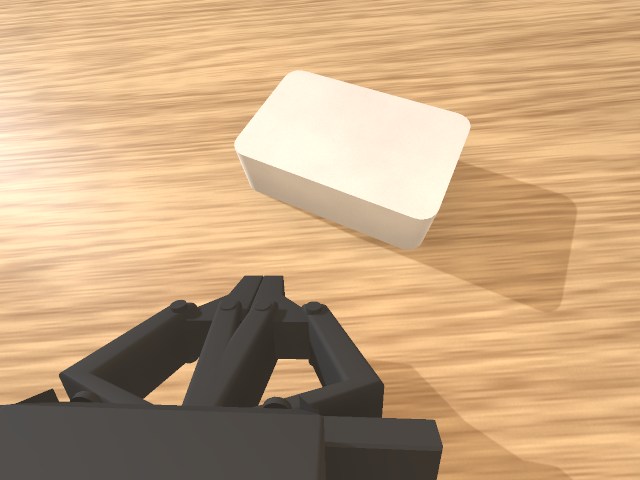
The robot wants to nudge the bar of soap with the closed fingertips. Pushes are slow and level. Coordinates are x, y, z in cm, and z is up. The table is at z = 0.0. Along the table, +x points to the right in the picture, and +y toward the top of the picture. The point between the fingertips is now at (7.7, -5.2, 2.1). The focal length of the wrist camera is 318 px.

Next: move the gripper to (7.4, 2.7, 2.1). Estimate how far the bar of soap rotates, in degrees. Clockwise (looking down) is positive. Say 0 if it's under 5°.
27

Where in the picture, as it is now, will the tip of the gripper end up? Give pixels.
(271, 134)

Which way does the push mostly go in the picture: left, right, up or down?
up
